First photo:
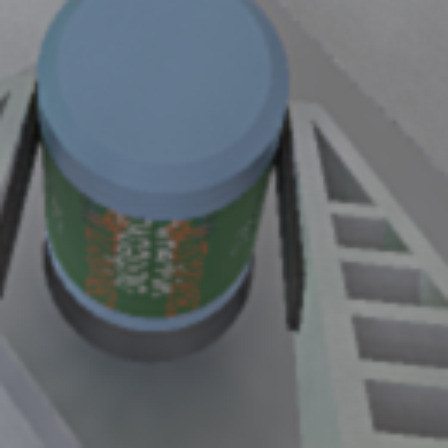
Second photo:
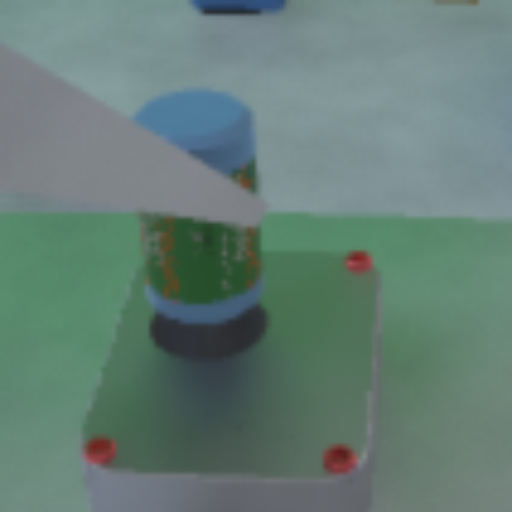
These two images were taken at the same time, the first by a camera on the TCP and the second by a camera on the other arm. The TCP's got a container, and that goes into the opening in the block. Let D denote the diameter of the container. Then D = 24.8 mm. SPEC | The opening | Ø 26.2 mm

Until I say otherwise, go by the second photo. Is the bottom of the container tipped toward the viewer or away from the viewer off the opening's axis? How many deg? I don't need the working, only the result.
Toward, 0.1 degrees
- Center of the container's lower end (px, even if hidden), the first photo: (150, 232)
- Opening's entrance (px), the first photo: (148, 254)
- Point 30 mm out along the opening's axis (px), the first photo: (156, 156)
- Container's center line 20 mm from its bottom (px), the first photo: (155, 164)
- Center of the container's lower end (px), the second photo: (206, 295)
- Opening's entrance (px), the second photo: (208, 323)
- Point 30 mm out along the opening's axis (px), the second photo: (197, 206)
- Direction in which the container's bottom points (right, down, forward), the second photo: [0.04, 0.73, 0.69]
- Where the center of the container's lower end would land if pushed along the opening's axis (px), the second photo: (208, 323)
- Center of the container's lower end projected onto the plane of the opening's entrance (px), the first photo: (148, 254)
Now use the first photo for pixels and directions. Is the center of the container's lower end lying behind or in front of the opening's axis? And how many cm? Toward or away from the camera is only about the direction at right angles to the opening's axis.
0.0 cm
